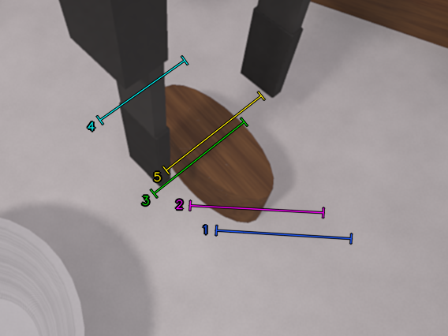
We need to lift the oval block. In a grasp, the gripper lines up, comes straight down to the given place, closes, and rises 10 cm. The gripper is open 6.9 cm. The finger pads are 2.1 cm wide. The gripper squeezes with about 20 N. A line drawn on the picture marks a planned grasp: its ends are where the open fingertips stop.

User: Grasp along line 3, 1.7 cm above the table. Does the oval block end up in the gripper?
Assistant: Yes
